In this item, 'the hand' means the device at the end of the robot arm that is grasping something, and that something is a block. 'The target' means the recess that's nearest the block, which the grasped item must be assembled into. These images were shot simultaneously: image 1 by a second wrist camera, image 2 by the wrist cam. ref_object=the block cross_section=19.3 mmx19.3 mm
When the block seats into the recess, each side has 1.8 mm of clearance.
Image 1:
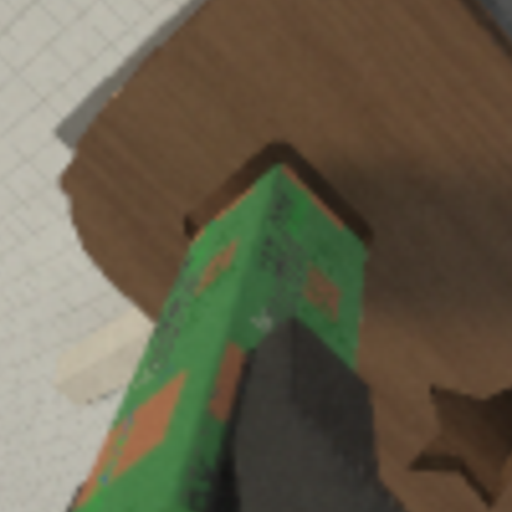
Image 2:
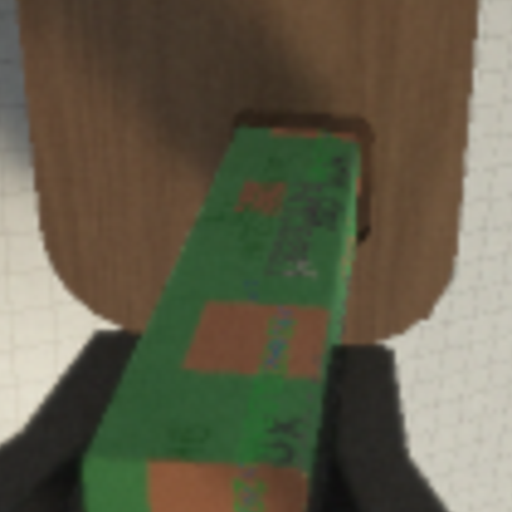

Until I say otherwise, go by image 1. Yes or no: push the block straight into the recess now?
Yes. It's lined up and straight, so guide it straight in.
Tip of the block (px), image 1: (280, 245)
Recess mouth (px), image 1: (278, 231)
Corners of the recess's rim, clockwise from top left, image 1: (174, 225), (280, 132), (382, 238), (276, 323)
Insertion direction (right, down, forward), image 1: [0.00, -0.44, 0.90]
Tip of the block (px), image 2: (297, 187)
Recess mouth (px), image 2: (302, 179)
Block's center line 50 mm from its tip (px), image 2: (251, 353)
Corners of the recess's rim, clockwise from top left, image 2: (231, 108), (375, 117), (369, 247), (233, 239)
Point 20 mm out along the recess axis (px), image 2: (288, 232)
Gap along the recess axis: 4.9 mm
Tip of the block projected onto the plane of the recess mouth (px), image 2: (300, 175)
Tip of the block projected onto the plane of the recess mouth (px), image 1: (283, 233)
